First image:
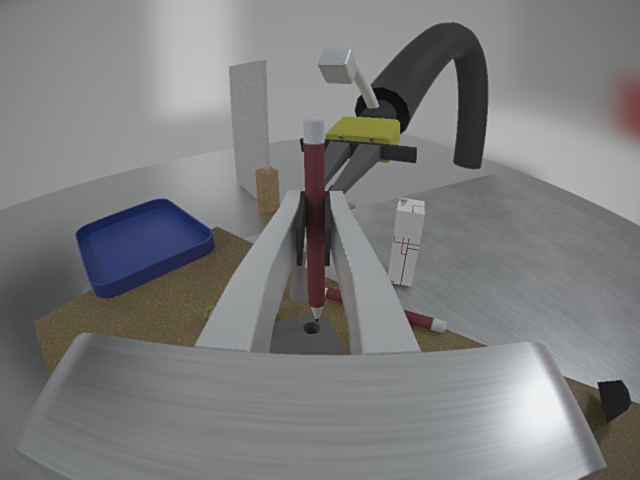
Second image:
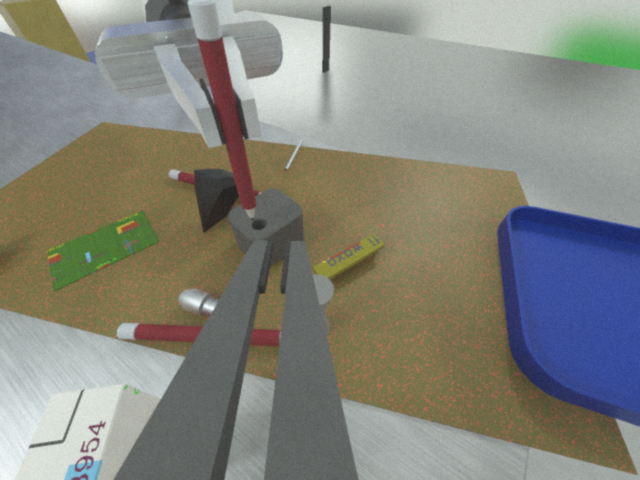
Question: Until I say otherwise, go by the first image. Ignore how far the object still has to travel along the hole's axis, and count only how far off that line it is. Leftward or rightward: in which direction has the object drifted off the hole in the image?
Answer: Rightward
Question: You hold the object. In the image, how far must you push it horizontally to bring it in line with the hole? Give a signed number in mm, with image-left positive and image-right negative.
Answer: +4 mm
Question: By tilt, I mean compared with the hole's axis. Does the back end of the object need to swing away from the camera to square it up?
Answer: No
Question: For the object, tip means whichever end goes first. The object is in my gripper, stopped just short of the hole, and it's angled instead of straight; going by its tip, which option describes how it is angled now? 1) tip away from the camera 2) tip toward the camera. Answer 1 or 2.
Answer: 2
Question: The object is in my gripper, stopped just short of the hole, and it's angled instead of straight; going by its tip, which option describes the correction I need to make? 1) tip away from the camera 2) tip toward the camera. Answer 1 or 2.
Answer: 1
